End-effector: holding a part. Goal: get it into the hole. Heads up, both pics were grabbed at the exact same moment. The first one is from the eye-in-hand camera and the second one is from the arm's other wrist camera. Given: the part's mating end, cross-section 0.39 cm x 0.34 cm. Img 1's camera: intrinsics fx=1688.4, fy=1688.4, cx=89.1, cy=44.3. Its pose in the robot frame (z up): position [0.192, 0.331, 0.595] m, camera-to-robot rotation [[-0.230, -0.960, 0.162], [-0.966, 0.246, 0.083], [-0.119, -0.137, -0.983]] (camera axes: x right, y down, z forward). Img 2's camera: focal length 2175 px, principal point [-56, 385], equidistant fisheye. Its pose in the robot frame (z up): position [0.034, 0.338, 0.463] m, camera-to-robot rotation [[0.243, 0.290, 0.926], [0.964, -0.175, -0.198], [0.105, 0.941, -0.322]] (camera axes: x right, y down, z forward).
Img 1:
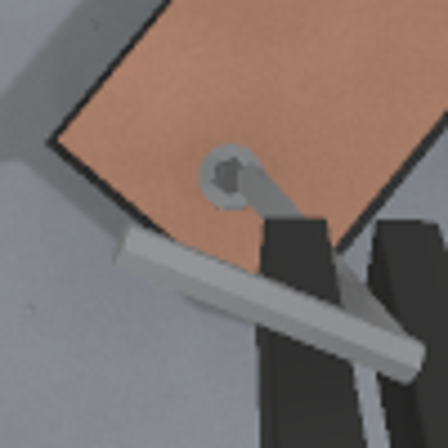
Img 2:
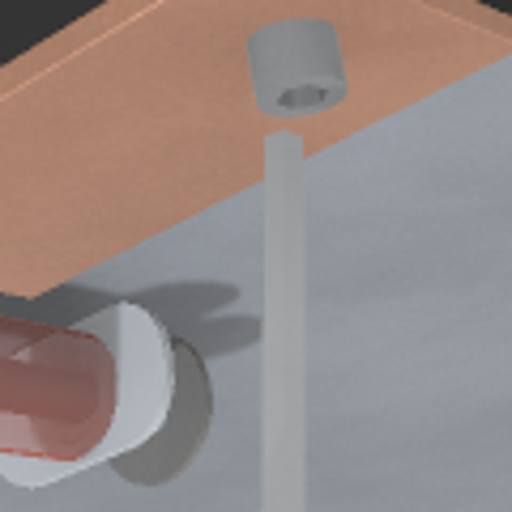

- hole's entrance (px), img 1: [231, 176]
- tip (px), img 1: [250, 178]
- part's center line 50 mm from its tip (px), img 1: [339, 288]
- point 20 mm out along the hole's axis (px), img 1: [224, 165]
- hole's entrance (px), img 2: [302, 96]
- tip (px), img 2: [283, 142]
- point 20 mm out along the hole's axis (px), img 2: [341, 309]
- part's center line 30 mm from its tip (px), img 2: [284, 433]
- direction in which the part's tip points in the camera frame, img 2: [0.09, -0.82, 0.56]
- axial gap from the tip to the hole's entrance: 4.4 mm
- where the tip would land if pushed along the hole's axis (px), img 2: [275, 96]
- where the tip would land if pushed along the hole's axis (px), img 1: [251, 180]
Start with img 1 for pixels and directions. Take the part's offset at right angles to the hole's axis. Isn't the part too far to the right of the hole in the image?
Yes
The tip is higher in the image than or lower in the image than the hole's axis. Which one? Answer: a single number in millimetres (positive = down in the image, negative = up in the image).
+0.5
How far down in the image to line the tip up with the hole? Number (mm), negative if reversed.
-0.5
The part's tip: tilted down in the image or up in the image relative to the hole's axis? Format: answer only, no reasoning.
up
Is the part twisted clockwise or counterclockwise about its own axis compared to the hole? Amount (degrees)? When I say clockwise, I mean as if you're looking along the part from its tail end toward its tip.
Unclear from this view: probably between 10.0° clockwise and 24.0° counterclockwise. A closer look or another angle would help.
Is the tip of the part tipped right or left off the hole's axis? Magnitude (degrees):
left, 10.8°
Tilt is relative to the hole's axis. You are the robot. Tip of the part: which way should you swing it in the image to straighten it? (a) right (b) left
a
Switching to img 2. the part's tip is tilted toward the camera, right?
no
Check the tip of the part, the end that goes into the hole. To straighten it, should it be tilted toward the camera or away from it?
Toward the camera
